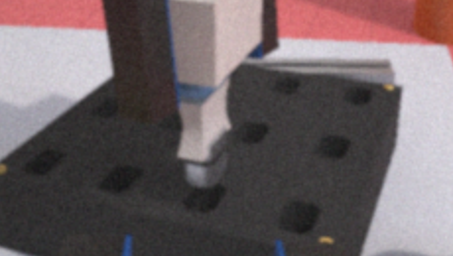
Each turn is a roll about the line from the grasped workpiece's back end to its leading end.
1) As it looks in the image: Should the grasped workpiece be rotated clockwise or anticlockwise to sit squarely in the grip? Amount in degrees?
13 degrees clockwise
